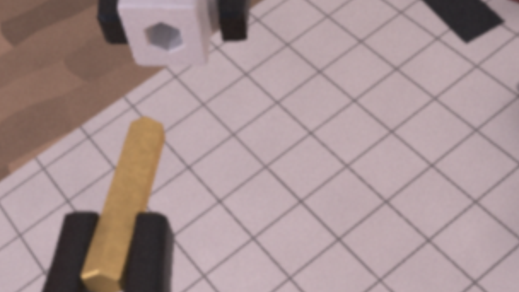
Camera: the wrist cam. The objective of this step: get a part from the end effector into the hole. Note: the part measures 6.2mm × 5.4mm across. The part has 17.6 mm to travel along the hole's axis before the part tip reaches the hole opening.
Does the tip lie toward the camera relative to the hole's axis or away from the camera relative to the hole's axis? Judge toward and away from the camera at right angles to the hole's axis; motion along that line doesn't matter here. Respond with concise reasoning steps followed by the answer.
Tip at [148, 128], hole at [164, 38]
Gap along the axis ≈ 17.6 mm
Pushed straight in, it lands at [161, 50]
Its miss has a component of 12.6 px away from the camera
Scale that way ≈ 3.96 px/mm
Offset = 12.6 / 3.96 = 3.2 mm
Answer: away
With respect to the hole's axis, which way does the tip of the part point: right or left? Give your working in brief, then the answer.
Tip at [148, 128]
30 mm back along its center line: [107, 267]
If it were straight, that would be at [123, 289]
The difference has a component of 18.3 px left
At about 7.19 px/mm, that's 18.3 / 7.19 = 2.5 mm
Its tail end leans asin(2.5 / 30) = 5° that way, so its tip points right
Answer: right
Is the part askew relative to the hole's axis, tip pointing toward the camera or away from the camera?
away
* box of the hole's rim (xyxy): [145, 24, 182, 51]
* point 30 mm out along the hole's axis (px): [142, 180]
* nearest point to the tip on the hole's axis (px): [152, 117]
